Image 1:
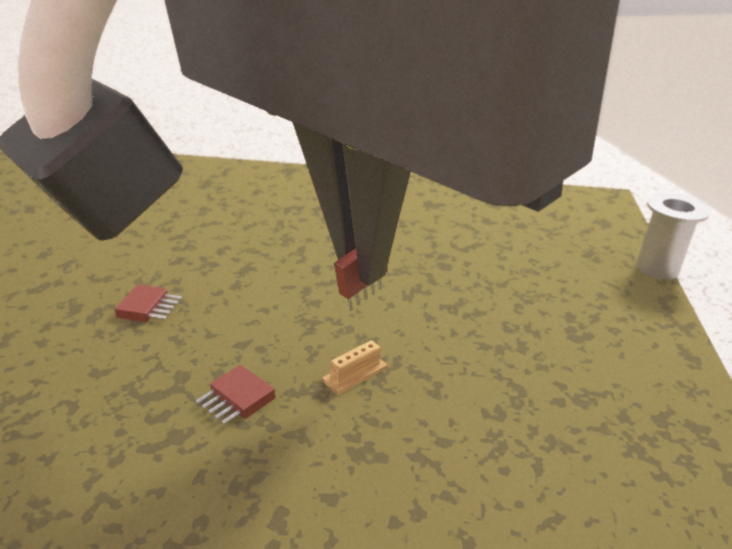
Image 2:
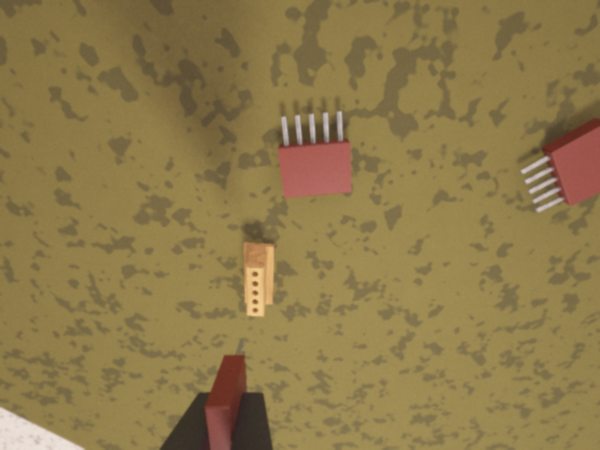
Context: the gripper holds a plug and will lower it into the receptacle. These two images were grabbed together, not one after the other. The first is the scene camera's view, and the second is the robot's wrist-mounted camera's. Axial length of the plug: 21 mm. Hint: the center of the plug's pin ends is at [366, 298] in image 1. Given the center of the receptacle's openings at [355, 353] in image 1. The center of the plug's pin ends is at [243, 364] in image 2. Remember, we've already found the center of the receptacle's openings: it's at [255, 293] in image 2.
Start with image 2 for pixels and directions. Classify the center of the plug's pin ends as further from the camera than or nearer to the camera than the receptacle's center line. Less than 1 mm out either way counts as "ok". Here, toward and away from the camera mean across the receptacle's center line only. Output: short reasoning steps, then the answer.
Image 2: leading end at [243, 364], receptacle at [255, 293]
Image 1: leading end at [366, 298], receptacle at [355, 353]
Let g be the gap along the axis, d the offset away from image 2's camera, and s the offset to the right in image 2
s ≈ 1.1 mm
In image 2 it looks 17.5 mm out along the axis: 0.66 g + 0.75 d - 0.01 s = 17.5
In image 1 it looks 3.1 mm across the axis (right is positive): 0.86 d - 0.5 s = 3.1
Solving: g = 21.7 mm, d = 4.2 mm
Final answer: Further
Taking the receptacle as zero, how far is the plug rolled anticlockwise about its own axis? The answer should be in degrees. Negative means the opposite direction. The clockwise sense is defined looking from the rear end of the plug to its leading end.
4
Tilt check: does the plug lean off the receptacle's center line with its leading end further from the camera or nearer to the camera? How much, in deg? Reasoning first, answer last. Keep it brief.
If it were straight, the plug would be seen about 53° from end-on
It's seen about 42° from end-on
Its rear end leans 53 - 42 = 11° nearer to the camera, so its leading end points further from the camera
Final answer: 11° further
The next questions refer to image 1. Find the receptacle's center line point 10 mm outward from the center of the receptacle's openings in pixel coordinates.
[356, 331]
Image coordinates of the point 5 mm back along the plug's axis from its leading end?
[364, 288]
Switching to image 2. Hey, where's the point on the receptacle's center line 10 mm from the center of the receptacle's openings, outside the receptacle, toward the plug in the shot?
[249, 317]
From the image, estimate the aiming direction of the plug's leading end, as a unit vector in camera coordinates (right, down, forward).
[0.02, -0.29, 0.96]
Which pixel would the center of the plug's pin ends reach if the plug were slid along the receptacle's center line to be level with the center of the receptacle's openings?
[256, 304]
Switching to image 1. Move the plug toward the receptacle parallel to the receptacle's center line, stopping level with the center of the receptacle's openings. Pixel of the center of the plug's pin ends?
[364, 348]
